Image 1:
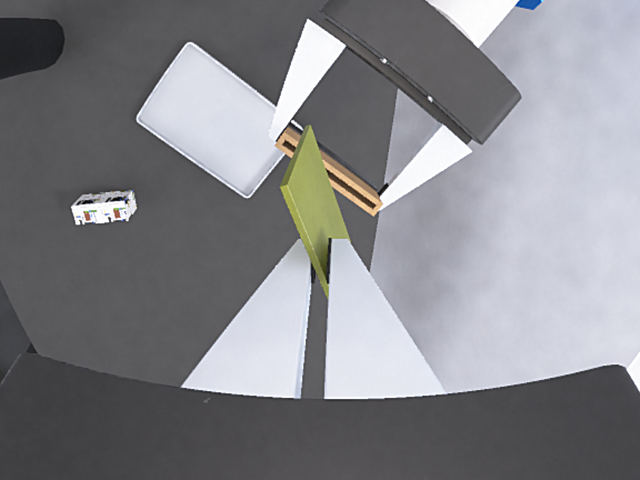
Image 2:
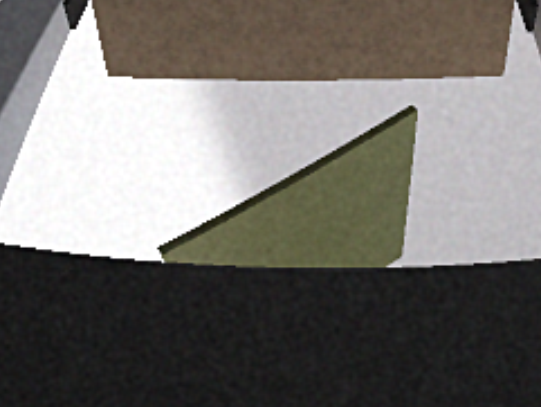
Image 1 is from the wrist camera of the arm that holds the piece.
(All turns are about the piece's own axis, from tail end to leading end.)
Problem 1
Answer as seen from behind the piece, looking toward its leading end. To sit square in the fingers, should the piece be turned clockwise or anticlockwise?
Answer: Clockwise

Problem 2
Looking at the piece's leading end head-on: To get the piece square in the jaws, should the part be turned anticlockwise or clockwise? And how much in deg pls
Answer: 17 deg anticlockwise
